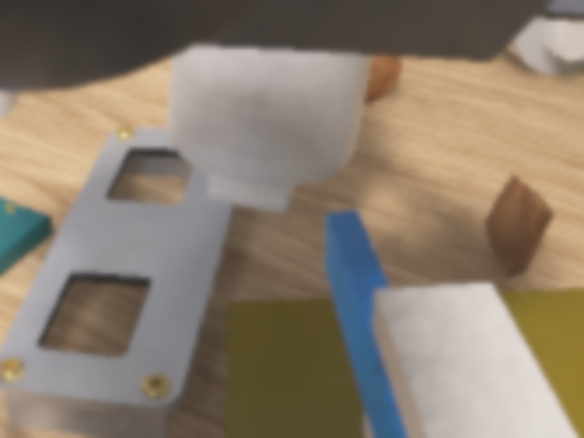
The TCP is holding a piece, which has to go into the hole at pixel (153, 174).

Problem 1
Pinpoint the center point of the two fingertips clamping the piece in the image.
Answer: [278, 23]
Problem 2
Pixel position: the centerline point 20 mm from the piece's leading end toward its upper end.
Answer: [263, 115]
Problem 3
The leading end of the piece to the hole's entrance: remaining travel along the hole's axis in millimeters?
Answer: 10.5 mm
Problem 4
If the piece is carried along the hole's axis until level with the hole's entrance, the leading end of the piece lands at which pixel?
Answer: [255, 211]
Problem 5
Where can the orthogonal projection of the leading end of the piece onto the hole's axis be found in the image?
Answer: [150, 144]
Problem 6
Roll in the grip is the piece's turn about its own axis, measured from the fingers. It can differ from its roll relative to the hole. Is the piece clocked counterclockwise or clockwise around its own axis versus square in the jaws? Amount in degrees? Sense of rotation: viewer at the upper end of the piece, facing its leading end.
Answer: 0 degrees
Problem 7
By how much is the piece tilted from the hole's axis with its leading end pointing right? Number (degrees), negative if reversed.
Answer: -8
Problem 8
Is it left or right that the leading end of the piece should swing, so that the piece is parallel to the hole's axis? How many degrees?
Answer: 8 degrees right
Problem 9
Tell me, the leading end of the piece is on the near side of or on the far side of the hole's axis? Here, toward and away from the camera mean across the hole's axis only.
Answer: near side
